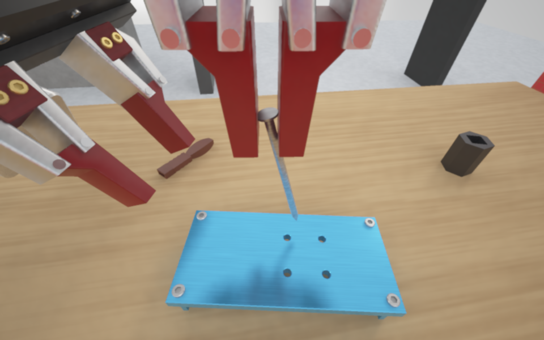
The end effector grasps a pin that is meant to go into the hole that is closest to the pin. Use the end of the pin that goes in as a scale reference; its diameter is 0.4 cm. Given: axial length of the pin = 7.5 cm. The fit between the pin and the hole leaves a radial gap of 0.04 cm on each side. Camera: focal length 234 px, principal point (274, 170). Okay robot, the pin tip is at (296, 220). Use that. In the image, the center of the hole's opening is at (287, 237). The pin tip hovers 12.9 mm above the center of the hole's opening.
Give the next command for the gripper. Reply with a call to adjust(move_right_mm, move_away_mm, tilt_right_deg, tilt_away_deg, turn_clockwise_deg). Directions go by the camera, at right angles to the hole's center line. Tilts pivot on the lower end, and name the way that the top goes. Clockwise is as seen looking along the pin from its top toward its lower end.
adjust(-4.3, -4.6, 13, 3, 0)
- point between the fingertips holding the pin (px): (268, 140)
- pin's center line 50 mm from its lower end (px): (279, 160)
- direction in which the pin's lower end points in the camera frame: [0.22, 0.70, 0.68]
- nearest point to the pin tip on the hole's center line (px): (288, 225)
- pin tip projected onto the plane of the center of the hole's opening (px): (294, 232)
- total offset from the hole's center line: 6 mm
